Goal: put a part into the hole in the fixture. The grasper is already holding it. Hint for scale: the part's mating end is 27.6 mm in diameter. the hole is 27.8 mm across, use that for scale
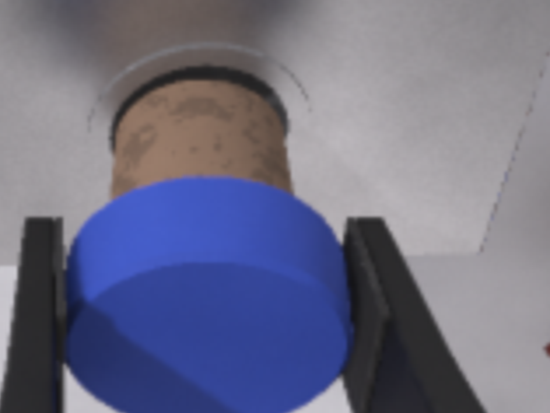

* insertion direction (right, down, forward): [0.00, -0.75, 0.66]
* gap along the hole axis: 2 mm
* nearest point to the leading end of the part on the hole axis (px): [199, 144]
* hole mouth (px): [198, 135]
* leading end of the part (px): [199, 144]
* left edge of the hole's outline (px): [110, 148]
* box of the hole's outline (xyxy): [110, 65, 288, 197]

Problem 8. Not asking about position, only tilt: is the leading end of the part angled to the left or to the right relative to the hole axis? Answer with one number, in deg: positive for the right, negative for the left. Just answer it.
4.1

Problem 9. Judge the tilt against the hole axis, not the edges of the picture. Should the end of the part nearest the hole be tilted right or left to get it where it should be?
left
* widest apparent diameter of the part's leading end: 169 px
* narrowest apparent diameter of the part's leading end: 123 px
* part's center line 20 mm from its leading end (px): [201, 239]
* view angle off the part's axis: 42.8°
